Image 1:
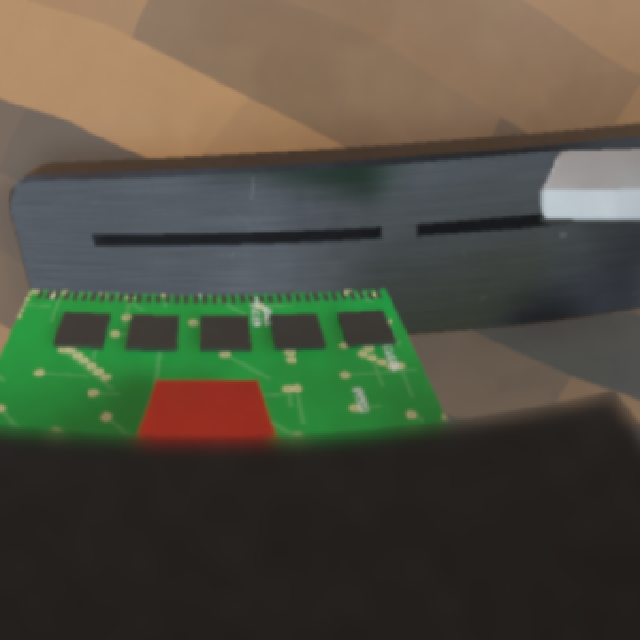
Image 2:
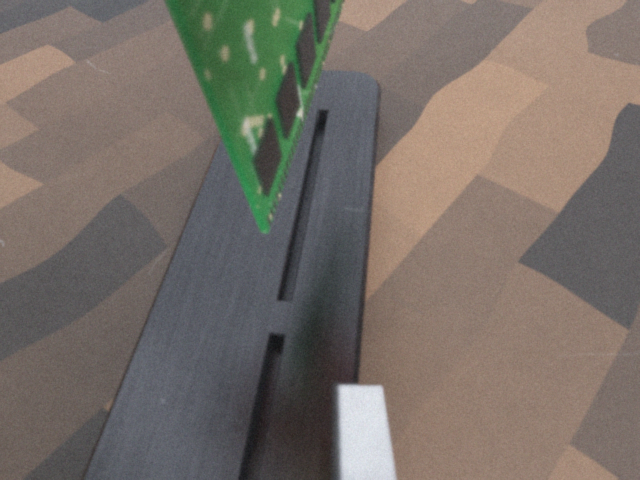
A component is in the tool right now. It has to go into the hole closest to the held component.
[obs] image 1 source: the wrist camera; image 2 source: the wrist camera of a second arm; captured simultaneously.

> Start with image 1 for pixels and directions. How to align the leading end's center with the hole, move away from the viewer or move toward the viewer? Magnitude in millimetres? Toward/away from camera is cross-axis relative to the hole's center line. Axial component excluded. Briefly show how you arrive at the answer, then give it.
Image 1: leading end at [208, 297], hole at [230, 239]
Image 2: leading end at [311, 93], hole at [307, 187]
Let g be the gap along the axis, d the offset away from image 1's camera, and s the offset to the right in image 1
s ≈ 0.2 mm
In image 1 it looks 13.5 mm out along the axis: 0.49 g + 0.87 d = 13.5
In image 2 it looks 22.7 mm out along the axis: 0.71 g + 0.43 d - 0.56 s = 22.7
Solving: g = 34.5 mm, d = -3.9 mm
So: 3.9 mm away
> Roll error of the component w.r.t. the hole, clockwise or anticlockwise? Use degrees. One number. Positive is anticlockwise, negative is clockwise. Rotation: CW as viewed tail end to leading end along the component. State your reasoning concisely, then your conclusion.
Across its leading end, its midline runs from [39, 292] to [377, 292]
Matched to the hole, that would run from [42, 310] to [378, 273]
So it's rolled about 7° clockwise
So: -7
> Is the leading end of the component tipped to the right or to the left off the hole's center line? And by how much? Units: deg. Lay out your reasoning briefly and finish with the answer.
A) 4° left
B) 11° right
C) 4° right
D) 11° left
Leading end at [208, 297]
20 mm back along its center line: [208, 351]
If it were straight, that would be at [186, 351]
The difference has a component of 20.4 px to the right
At about 5.25 px/mm, that's 20.4 / 5.25 = 3.9 mm
Its tail end leans asin(3.9 / 20) = 11° that way, so its leading end points to the left
So: D
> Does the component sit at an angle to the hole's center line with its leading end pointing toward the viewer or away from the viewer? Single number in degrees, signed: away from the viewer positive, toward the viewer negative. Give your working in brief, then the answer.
Leading end at [208, 297]
20 mm back along its center line: [208, 351]
If it were straight, that would be at [186, 351]
The difference has a component of 6.7 px toward the viewer
At about 3.93 px/mm, that's 6.7 / 3.93 = 1.7 mm
Its tail end leans asin(1.7 / 20) = 5° that way, so its leading end points away from the viewer
So: 5
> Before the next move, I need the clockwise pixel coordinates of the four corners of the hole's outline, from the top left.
[91, 235], [380, 227], [380, 239], [94, 245]
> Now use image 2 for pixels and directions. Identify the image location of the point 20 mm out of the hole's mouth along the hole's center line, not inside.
[302, 135]
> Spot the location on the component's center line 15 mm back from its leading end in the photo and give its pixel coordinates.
[304, 42]
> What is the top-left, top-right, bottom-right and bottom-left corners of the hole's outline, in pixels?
[318, 108], [327, 109], [291, 300], [277, 299]
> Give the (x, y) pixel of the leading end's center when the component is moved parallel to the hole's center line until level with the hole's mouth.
[318, 193]
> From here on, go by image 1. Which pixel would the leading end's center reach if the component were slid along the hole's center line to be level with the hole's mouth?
[235, 227]
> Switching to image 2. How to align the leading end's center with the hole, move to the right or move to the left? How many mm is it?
3.2 mm left
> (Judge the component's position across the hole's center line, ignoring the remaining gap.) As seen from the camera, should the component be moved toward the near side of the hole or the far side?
far
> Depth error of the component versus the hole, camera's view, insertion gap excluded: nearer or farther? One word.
nearer
